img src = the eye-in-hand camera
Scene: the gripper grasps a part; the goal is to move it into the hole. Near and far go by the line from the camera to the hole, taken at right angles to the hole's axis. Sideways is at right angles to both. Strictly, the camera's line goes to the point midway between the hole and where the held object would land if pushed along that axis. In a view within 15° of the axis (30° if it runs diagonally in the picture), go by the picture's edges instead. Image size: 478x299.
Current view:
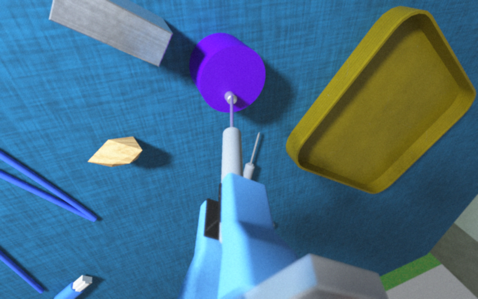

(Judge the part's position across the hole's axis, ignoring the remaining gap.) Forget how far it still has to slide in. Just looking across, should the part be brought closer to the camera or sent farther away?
farther away
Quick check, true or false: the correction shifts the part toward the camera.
False
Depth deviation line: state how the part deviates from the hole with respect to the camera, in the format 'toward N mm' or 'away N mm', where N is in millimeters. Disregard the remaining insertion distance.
toward 4 mm
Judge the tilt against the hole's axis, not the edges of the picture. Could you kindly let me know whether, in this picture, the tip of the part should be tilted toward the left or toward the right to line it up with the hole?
The tip should be tilted toward the left.
